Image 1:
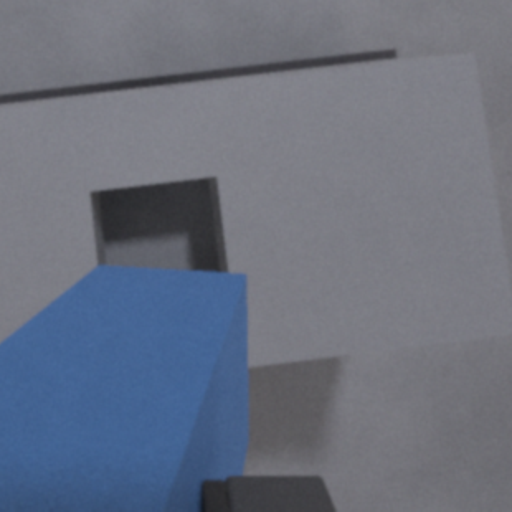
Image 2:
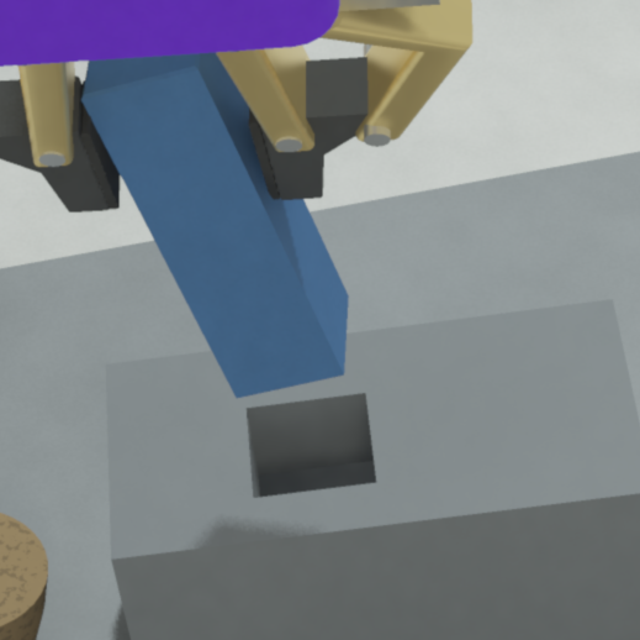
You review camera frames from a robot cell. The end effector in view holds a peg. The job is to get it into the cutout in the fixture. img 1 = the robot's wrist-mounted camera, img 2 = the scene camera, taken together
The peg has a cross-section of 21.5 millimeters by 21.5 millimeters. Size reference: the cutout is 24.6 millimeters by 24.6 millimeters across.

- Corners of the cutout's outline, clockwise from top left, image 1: (89, 191), (216, 176), (232, 307), (103, 323)
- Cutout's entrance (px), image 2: (310, 444)
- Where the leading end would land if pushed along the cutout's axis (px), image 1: (164, 278)
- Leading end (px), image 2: (294, 348)

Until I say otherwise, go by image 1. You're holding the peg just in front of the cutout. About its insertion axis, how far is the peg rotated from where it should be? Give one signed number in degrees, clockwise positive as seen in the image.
+7°

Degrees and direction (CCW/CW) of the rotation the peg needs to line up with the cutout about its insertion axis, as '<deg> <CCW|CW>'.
7 CCW

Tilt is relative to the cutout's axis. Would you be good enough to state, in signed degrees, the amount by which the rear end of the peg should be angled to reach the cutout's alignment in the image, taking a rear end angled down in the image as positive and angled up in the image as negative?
+2°
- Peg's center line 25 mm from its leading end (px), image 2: (248, 255)
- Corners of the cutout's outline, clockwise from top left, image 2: (246, 408), (365, 392), (376, 482), (253, 498)

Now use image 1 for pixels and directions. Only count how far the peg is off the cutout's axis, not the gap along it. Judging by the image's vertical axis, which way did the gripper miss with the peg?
Down

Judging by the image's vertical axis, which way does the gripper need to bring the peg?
Up
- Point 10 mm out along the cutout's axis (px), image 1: (162, 263)
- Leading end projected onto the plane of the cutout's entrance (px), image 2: (312, 464)
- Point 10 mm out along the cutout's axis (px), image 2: (304, 410)
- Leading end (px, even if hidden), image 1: (171, 347)
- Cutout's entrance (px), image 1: (160, 249)

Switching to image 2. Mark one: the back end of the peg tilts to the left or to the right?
left

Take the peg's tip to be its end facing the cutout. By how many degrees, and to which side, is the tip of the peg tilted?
13° to the right
